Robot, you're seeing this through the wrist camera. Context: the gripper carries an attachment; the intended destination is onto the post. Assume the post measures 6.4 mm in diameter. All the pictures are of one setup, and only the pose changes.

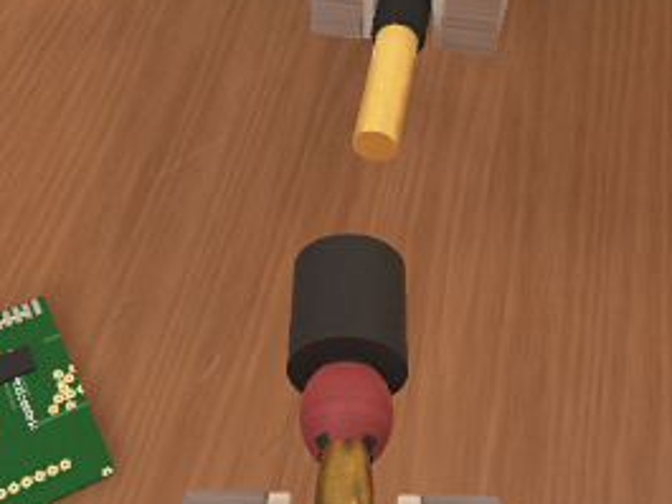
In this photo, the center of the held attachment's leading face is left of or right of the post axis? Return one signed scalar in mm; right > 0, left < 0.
0.1
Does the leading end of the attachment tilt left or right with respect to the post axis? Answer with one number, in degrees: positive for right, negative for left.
-9
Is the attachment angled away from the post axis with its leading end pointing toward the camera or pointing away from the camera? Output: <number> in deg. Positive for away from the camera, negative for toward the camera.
5
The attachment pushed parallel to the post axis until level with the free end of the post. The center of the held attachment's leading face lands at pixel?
(375,146)

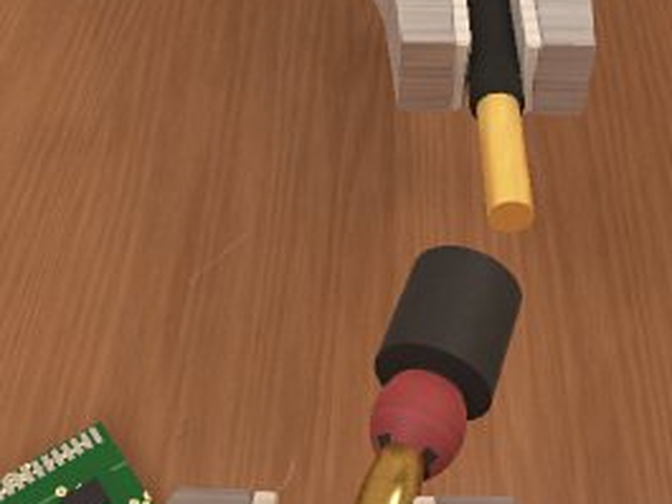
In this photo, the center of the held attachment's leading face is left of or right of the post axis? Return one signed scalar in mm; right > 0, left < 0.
-6.6
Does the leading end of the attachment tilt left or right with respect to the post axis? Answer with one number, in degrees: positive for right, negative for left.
19
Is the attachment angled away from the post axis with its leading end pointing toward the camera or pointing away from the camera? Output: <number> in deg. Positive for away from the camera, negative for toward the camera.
3
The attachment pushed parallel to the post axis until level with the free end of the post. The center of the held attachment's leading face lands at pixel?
(460,194)

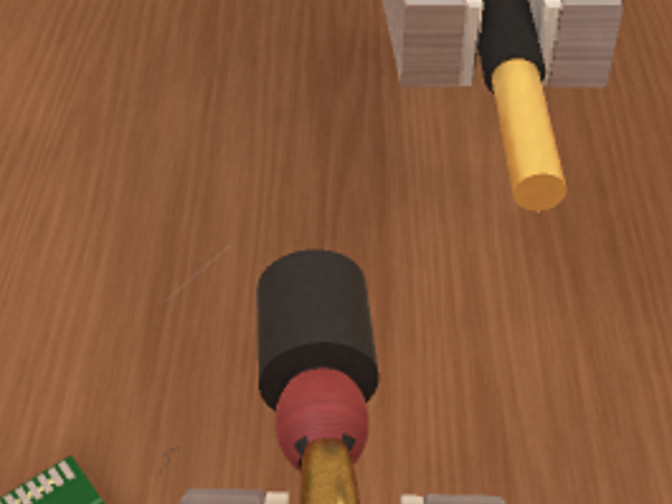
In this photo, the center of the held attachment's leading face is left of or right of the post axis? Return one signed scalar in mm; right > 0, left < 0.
-29.3
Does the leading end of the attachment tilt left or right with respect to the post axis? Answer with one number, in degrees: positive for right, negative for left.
-4
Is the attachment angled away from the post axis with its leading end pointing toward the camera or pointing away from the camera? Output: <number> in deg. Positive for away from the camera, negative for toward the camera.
4
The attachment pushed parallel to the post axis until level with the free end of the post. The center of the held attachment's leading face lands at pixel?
(311,282)

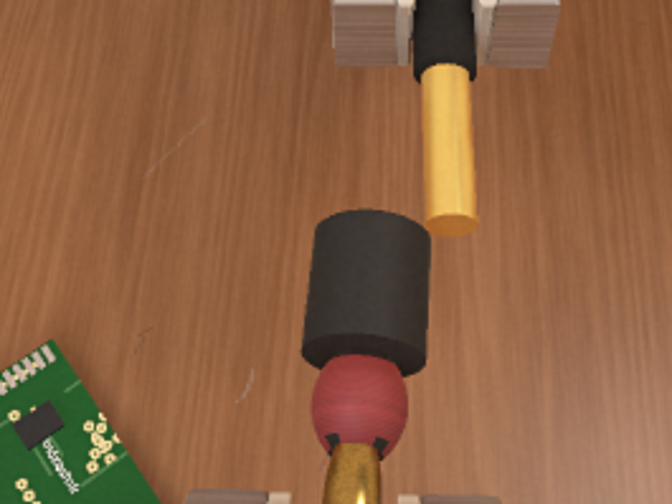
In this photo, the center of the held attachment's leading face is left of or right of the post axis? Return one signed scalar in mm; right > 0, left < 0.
-9.5
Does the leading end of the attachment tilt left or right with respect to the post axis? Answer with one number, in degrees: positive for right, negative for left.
4
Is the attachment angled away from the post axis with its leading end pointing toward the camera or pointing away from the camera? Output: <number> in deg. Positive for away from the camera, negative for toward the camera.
2
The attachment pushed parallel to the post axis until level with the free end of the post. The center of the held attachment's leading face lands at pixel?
(372,222)

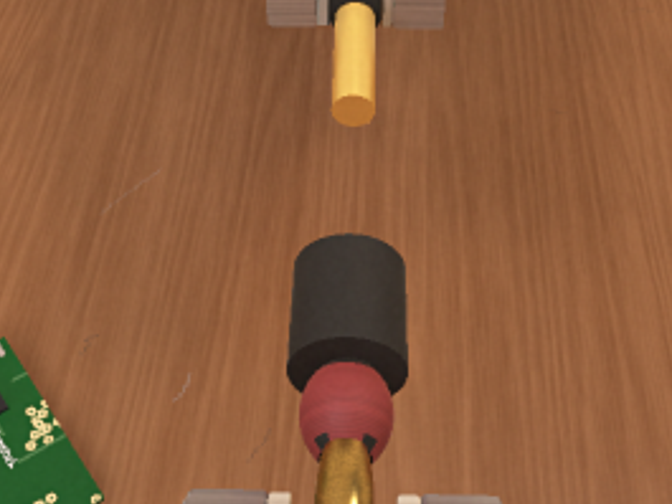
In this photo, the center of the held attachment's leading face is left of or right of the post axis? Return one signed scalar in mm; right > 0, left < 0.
0.0
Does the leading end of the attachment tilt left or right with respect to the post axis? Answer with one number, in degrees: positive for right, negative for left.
0
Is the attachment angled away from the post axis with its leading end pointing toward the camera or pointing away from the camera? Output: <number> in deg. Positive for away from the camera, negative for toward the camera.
0
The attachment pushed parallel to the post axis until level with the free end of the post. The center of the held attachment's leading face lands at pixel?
(353,110)

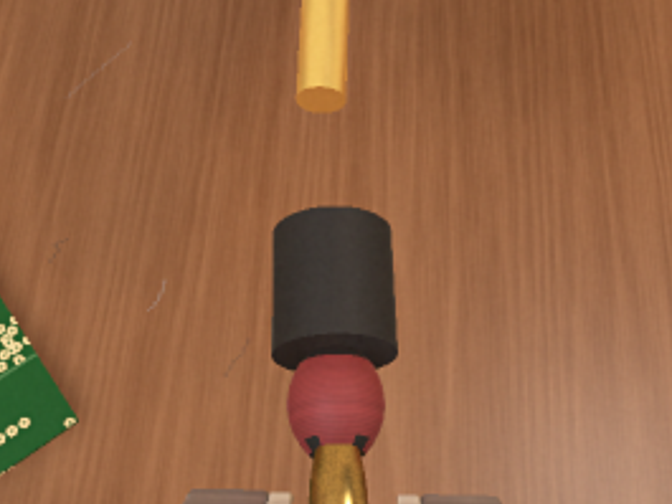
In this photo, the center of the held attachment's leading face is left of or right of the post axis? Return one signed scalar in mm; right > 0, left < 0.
2.0
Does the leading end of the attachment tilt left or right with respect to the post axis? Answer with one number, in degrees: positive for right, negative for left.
-3
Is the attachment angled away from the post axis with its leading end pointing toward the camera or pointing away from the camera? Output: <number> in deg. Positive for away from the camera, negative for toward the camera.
0
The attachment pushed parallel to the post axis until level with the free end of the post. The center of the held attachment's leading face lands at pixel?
(336,109)

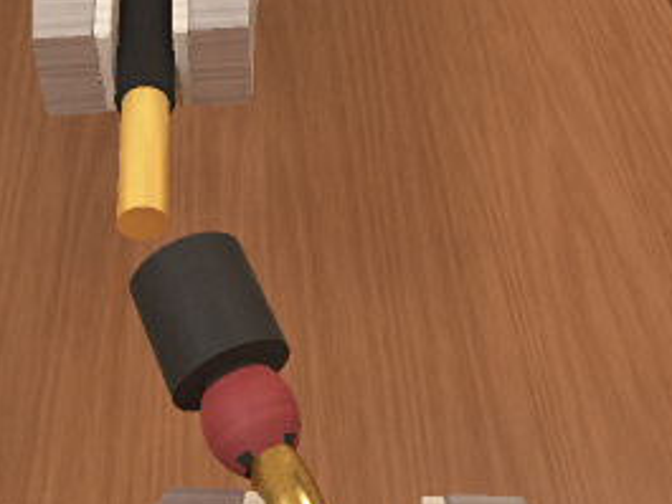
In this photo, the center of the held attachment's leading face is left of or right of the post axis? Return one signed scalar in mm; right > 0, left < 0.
5.1
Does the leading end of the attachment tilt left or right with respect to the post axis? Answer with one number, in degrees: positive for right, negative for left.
-20
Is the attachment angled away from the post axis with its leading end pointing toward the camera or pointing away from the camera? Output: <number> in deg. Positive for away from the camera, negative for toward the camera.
-7
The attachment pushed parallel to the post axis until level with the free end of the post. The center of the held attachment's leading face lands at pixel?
(184,223)

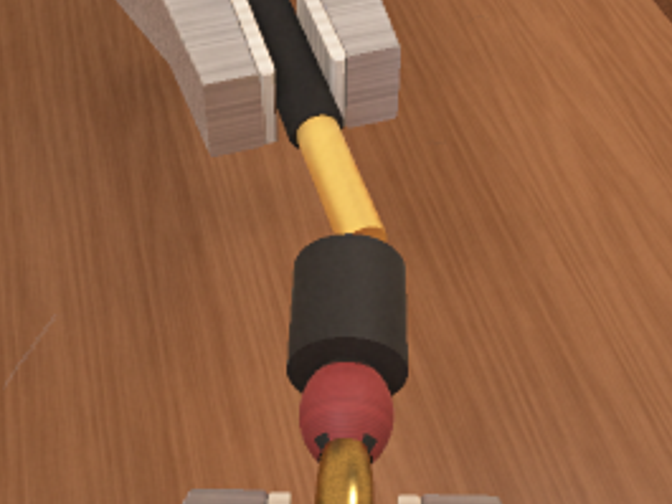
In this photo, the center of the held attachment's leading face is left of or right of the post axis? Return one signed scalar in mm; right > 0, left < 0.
-2.9
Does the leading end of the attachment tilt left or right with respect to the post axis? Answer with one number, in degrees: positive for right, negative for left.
18
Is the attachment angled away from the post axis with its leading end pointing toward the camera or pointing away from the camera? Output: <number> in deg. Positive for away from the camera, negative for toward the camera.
5
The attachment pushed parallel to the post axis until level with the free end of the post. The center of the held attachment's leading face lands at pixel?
(339,242)
